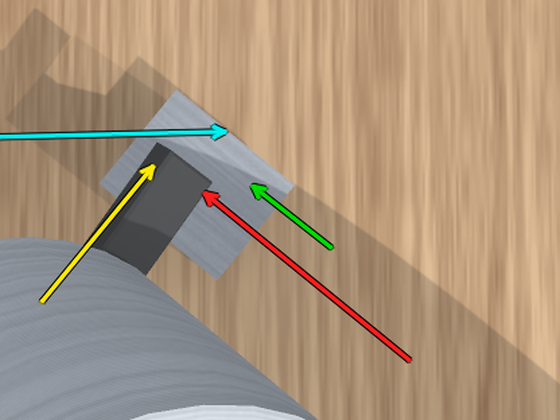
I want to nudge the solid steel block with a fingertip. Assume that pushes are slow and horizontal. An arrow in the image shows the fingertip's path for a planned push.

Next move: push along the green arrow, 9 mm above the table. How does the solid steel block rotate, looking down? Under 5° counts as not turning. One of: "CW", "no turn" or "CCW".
CCW
